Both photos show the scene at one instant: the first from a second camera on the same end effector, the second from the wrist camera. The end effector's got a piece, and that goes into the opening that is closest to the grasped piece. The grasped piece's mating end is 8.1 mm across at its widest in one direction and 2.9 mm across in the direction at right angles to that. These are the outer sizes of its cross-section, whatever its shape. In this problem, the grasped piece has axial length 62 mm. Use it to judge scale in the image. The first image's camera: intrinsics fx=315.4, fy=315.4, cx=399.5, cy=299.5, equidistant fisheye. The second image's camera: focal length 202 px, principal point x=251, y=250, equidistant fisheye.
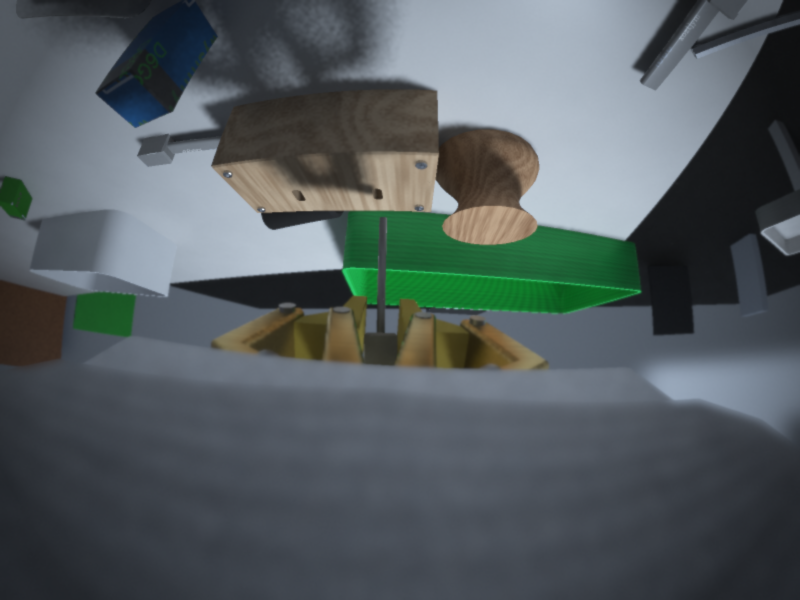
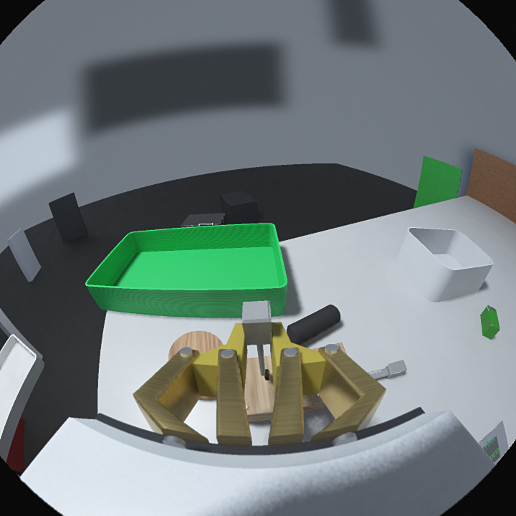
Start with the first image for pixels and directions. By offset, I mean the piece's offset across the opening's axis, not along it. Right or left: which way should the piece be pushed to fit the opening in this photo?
It should be pushed to the left.
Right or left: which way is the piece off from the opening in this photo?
It's off to the right.
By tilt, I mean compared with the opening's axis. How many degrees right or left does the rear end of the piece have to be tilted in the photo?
2.2° left.
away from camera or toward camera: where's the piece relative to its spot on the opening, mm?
toward camera, 2 mm
